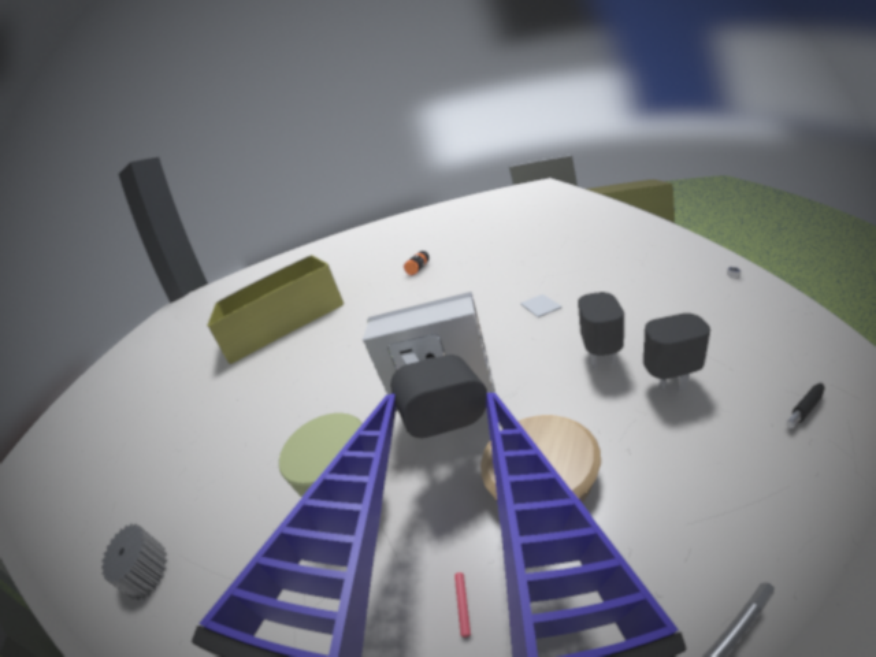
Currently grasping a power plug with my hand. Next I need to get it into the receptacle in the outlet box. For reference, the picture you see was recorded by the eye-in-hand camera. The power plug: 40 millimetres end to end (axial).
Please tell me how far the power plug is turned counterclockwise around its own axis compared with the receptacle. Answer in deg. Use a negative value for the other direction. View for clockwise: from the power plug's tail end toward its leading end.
-14
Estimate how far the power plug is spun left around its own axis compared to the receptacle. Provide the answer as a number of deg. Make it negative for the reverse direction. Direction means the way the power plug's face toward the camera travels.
-14
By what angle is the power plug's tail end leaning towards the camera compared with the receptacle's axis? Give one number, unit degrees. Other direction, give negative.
6
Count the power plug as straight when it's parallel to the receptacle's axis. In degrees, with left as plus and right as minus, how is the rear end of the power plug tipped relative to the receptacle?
-20°
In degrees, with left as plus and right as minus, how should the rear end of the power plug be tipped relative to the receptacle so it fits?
+20°
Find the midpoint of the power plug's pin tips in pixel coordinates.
(418, 364)
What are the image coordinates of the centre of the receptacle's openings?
(419, 359)
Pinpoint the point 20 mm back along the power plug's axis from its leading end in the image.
(431, 385)
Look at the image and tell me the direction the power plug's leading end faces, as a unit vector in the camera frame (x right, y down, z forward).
[-0.35, -0.41, 0.85]
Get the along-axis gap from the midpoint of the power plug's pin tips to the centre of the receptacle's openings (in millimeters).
4.4
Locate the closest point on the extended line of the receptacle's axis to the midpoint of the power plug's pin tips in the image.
(418, 364)
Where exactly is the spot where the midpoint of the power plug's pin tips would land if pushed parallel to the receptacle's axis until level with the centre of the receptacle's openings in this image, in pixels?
(419, 359)
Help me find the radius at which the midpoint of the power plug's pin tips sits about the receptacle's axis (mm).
0.0
